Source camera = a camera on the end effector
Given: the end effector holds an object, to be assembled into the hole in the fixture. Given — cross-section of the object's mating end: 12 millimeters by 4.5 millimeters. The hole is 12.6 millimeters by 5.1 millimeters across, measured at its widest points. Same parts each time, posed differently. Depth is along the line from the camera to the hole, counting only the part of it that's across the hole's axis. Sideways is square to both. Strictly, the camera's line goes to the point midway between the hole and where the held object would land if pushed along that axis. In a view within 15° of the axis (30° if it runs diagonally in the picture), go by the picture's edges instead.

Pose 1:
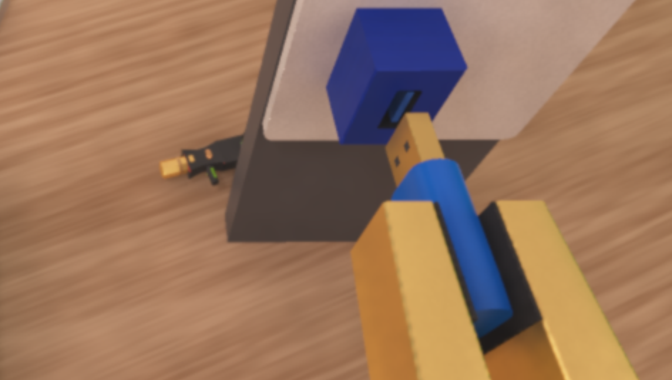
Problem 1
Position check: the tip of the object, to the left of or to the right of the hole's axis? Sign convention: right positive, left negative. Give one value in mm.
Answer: 0.0
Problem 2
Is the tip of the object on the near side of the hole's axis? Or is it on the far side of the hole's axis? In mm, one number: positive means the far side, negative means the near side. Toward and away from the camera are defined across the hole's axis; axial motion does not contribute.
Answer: 0.0
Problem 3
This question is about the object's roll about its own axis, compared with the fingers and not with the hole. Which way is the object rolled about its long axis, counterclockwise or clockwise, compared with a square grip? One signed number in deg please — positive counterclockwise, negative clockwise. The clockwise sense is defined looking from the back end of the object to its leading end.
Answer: 0
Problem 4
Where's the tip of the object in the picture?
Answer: [405, 130]
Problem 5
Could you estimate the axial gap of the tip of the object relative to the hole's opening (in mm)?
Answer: 5.1

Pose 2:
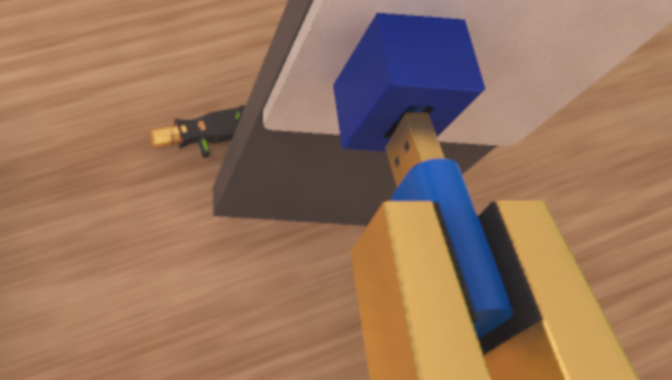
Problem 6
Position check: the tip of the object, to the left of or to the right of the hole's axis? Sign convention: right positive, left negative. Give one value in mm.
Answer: -0.7
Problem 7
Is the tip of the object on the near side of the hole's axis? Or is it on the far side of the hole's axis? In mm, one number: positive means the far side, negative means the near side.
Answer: +1.4
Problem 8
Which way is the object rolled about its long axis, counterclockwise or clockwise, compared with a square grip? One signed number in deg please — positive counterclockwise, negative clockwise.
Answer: 0
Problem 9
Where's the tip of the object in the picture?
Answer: [405, 130]
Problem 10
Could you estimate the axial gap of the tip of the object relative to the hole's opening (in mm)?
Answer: 0.8

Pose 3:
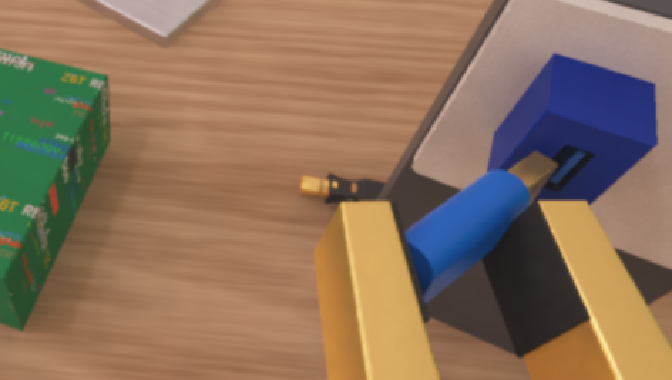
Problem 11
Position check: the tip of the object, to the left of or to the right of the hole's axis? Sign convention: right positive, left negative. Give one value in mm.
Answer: -4.3
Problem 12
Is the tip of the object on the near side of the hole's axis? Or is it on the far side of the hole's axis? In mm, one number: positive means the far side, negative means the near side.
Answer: +0.4
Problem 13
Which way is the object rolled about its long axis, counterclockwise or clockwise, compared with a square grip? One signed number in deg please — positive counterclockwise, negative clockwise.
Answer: +1
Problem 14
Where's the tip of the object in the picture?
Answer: [533, 178]
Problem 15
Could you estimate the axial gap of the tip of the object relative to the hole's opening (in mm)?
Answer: 2.7

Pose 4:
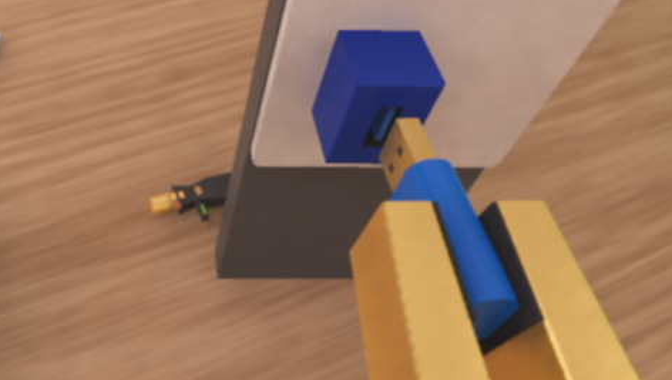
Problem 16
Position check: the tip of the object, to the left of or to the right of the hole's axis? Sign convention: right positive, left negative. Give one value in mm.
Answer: +2.1
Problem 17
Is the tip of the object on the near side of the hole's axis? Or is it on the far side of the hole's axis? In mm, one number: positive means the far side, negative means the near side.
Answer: -1.2
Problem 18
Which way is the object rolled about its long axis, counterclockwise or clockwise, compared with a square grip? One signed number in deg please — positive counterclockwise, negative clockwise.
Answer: 0
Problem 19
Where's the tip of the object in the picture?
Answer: [397, 137]
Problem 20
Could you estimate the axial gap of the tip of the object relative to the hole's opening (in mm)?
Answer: 4.6

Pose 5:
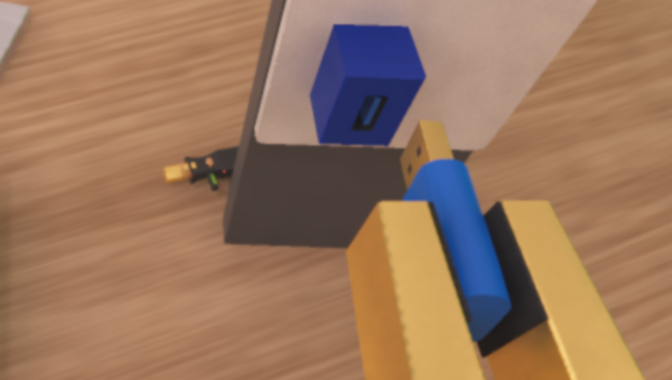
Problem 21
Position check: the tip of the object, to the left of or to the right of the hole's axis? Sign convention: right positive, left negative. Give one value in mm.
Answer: +8.4
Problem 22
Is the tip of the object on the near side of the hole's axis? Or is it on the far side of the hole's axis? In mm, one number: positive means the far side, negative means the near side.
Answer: -7.7
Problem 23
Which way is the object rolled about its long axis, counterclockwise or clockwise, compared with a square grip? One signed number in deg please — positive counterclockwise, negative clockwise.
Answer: -1
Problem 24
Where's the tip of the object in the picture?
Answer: [420, 140]
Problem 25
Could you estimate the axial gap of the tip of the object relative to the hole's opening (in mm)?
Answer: 16.0

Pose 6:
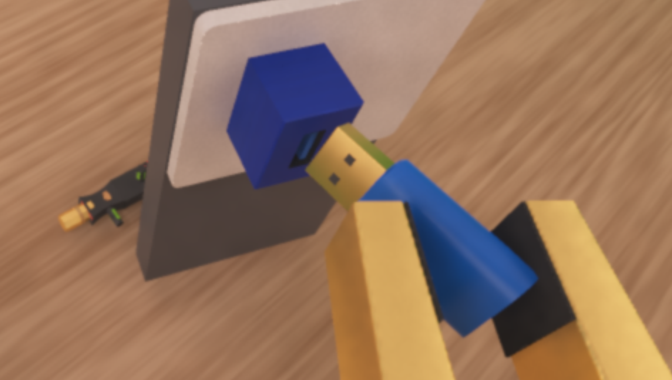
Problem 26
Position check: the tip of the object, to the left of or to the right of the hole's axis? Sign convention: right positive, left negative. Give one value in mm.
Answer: +3.6
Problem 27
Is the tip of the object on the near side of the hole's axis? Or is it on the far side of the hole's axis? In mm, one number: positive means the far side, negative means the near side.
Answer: -5.2
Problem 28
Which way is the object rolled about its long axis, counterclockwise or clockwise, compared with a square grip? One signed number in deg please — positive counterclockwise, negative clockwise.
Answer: -25
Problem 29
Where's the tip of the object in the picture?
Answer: [326, 146]
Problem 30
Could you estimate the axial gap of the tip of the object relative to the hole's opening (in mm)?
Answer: 3.7

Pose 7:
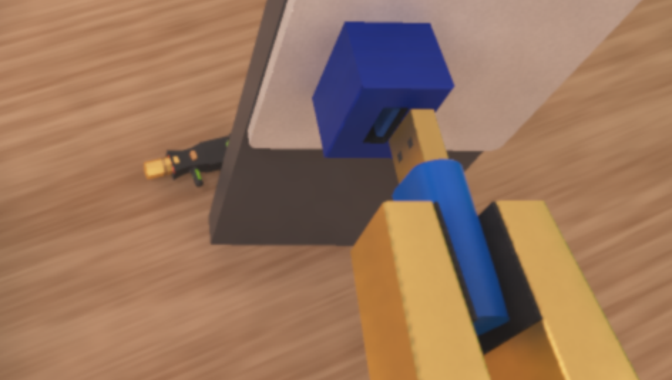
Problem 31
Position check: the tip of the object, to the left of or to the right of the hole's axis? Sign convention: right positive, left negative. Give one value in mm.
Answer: +4.5
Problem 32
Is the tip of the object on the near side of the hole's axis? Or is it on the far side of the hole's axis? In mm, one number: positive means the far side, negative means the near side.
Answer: -0.6
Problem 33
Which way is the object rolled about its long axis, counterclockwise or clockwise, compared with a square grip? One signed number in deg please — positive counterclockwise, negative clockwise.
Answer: 0
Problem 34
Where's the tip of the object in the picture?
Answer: [409, 125]
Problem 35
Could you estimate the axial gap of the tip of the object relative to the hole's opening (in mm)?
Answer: 1.7

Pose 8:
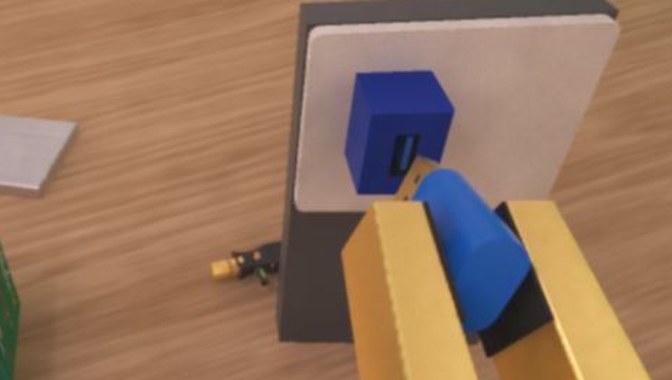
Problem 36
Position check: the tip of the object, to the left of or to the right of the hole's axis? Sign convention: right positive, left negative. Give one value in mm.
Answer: -0.2
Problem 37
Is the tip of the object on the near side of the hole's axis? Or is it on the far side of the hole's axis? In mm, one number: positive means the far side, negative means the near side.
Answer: -3.1
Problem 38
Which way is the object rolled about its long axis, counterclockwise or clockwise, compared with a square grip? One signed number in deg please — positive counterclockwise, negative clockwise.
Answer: -19
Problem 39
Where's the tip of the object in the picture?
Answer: [414, 182]
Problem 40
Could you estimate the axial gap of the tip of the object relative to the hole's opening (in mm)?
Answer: 12.1
